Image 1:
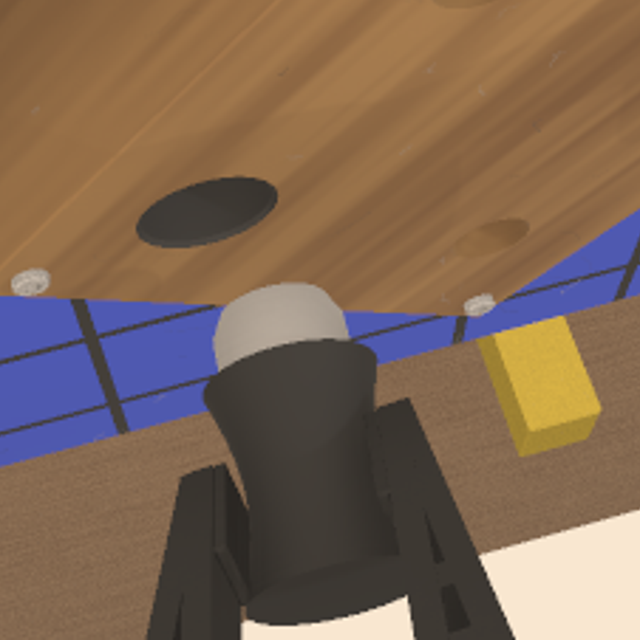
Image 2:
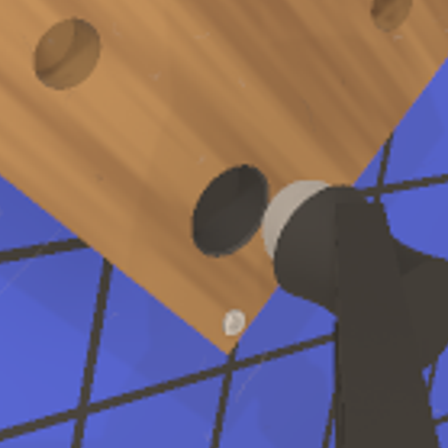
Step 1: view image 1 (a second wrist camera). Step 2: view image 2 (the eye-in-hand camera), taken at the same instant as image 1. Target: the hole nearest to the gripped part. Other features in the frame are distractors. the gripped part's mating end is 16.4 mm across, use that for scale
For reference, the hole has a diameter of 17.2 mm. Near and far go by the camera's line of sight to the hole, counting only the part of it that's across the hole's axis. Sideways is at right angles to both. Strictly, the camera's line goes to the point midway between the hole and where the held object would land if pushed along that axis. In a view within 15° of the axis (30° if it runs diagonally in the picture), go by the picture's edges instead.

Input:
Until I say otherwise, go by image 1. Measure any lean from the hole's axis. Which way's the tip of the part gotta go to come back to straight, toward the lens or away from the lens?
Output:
Toward

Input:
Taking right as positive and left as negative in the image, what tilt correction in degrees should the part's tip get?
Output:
-3°

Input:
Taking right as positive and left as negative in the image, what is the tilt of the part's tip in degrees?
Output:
3°

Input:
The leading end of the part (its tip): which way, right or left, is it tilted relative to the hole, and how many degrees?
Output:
Right, 3°

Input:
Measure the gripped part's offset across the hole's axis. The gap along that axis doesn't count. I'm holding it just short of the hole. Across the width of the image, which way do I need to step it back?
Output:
To the left.

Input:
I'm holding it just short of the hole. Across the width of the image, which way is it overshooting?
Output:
To the right.

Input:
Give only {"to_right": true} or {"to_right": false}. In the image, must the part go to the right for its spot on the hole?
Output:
{"to_right": false}

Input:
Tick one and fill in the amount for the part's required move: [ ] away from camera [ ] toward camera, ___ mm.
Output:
Toward camera, 3.5 mm
